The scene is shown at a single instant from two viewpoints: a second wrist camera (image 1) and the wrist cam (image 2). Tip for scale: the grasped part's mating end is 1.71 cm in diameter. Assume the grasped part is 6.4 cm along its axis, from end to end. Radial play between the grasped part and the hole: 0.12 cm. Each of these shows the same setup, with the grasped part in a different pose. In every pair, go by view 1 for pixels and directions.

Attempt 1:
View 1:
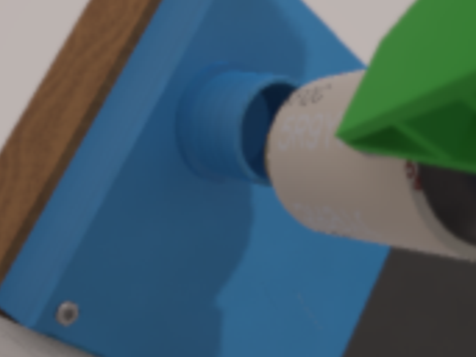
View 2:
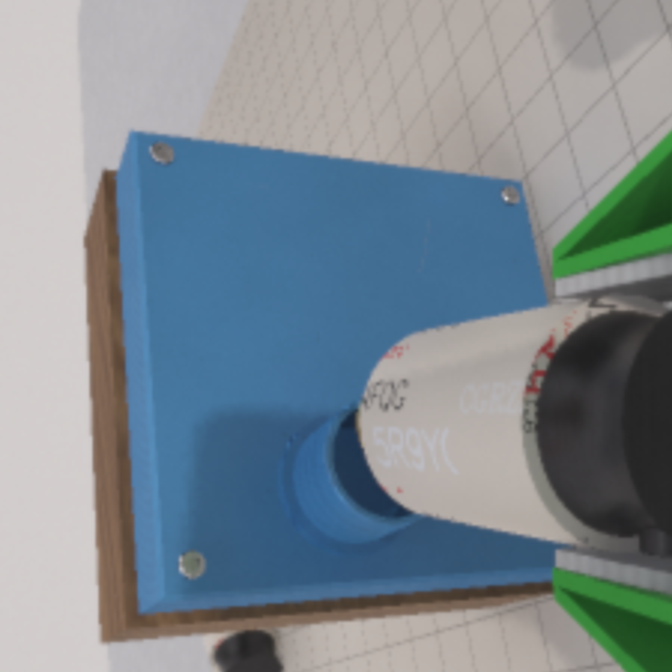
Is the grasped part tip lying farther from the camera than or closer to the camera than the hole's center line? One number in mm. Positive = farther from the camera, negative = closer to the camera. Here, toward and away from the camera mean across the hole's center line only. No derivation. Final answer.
4.3
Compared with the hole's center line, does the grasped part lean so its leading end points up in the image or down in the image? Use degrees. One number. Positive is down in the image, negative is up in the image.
6
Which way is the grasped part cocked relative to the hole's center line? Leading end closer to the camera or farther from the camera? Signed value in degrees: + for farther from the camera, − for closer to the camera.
17

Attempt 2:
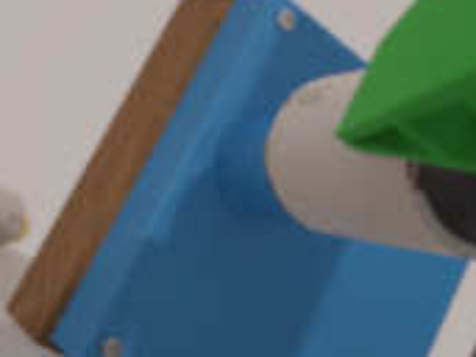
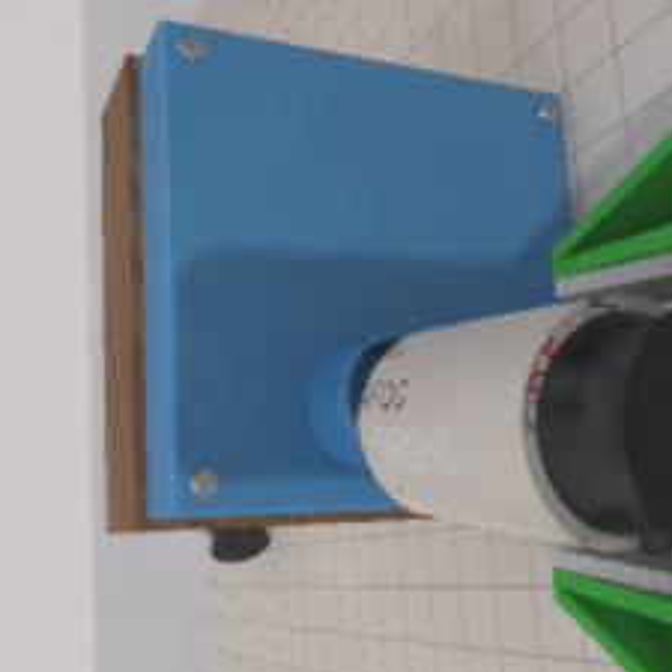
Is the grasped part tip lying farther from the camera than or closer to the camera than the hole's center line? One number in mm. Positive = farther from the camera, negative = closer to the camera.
-3.9
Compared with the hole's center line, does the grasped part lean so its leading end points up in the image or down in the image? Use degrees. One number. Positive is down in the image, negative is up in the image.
3
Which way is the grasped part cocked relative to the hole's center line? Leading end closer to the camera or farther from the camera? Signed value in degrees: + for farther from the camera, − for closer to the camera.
6

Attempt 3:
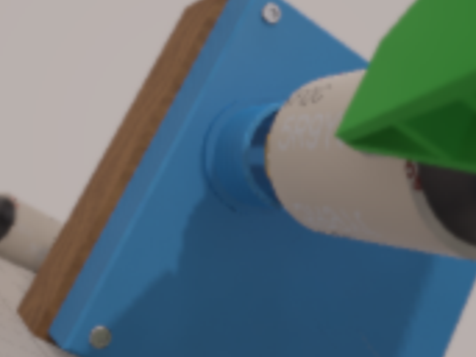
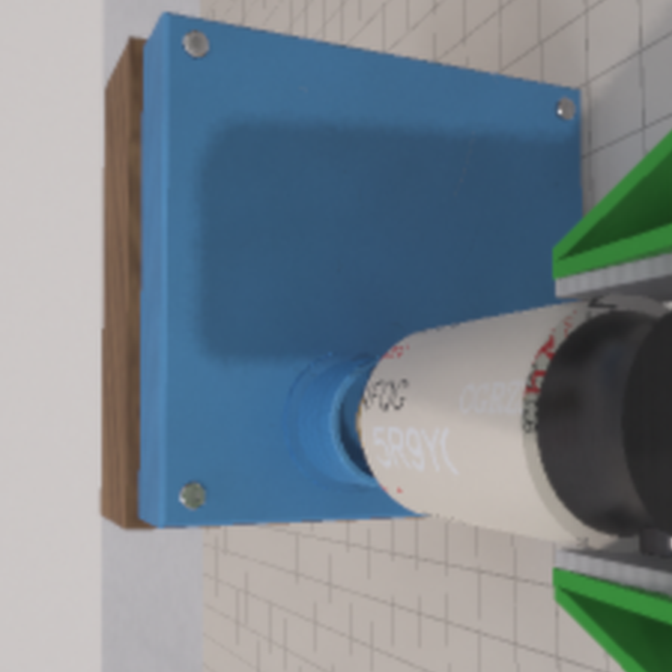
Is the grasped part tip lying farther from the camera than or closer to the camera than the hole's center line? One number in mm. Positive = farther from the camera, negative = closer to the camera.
0.0
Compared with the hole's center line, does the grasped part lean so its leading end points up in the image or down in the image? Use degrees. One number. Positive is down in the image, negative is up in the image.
0
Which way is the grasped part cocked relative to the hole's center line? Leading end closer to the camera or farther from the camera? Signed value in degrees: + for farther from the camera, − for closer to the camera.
0
